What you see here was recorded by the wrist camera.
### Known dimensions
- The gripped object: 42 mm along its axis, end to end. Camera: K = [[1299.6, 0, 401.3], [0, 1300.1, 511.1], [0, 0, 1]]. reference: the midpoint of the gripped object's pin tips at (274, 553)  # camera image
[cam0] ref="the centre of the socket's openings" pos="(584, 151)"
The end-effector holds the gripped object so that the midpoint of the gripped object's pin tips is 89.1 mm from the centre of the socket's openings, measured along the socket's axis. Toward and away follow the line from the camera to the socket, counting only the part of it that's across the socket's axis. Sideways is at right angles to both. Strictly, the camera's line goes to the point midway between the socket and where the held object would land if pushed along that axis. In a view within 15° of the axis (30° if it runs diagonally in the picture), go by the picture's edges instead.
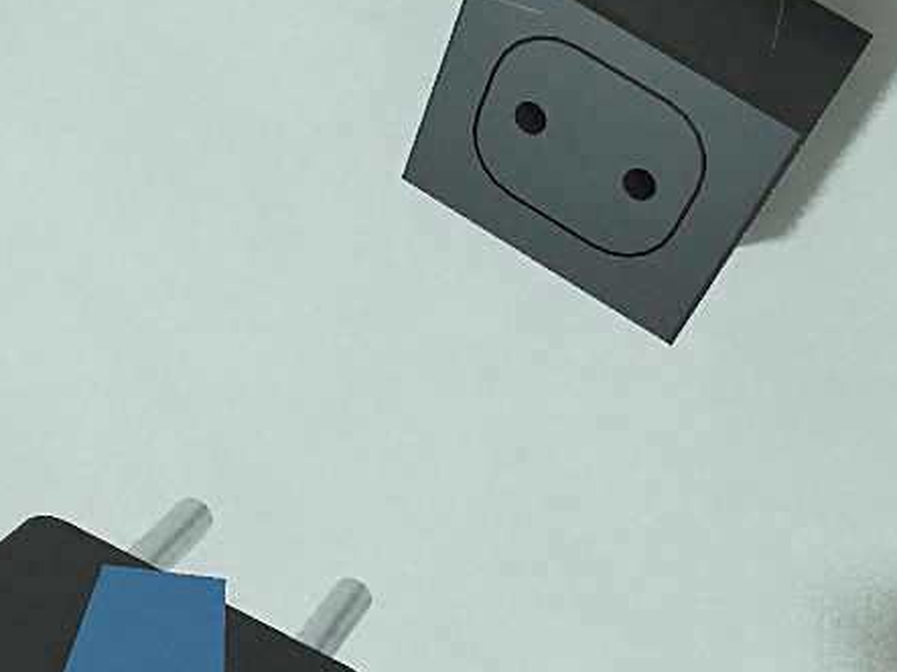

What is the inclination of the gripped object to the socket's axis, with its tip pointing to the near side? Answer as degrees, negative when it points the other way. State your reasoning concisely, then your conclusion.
If it were straight, the gripped object would be seen about 58° from end-on
It's seen about 41° from end-on
Its back end leans 58 - 41 = 17° to the near side, so its tip points to the far side
Answer: -17

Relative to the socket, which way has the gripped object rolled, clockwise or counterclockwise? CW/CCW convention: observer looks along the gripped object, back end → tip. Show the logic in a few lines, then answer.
Across its tip, its midline runs from (179, 505) to (372, 602)
Matched to the socket, that would run from (182, 496) to (368, 610)
So it's rolled about 6° counterclockwise
Answer: Counterclockwise

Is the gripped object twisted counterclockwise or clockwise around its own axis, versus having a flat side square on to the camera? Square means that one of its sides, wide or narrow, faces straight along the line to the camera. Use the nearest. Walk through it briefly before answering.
Across its tip, its midline runs from (179, 505) to (372, 602)
Square to the camera, that would run from (191, 480) to (357, 625)
So it's rolled about 19° counterclockwise
Answer: Counterclockwise

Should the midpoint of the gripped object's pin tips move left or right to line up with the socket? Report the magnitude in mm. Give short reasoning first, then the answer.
Tip at (274, 553), socket at (584, 151)
Gap along the axis ≈ 89.1 mm
Pushed straight in, it lands at (605, 161)
Its miss has a component of 22.7 px right
Scale that way ≈ 6.8 px/mm
Offset = 22.7 / 6.8 = 3.3 mm
Answer: Left, 3.3 mm
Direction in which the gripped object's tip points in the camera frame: [0.35, -0.46, 0.81]
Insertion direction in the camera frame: [0.49, -0.63, 0.61]
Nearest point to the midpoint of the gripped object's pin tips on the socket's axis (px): (247, 536)
